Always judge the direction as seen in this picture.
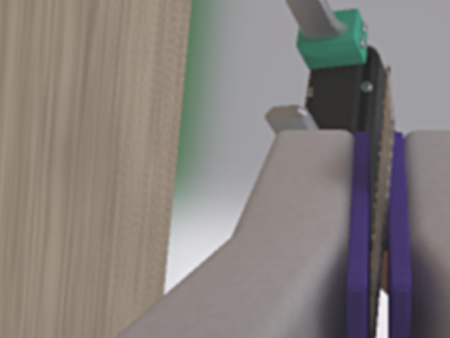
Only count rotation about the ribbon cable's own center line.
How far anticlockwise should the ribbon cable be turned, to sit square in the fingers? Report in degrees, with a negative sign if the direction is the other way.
5
